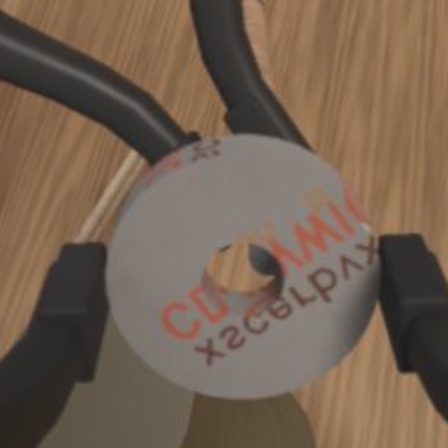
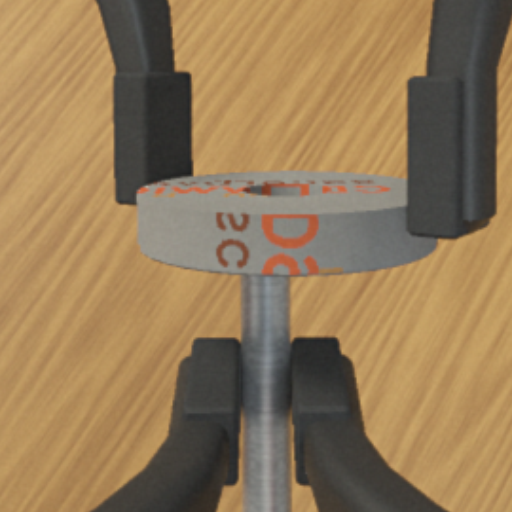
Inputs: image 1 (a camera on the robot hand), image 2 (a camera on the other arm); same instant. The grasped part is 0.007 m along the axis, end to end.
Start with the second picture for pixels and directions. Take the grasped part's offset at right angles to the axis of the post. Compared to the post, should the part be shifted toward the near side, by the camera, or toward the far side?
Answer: Toward the far side, 3 mm.
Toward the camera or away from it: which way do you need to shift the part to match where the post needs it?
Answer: Away
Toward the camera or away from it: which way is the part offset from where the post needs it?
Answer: Toward
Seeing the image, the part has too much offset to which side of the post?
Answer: The right
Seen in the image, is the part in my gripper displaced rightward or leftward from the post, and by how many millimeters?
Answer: Rightward, 3 mm
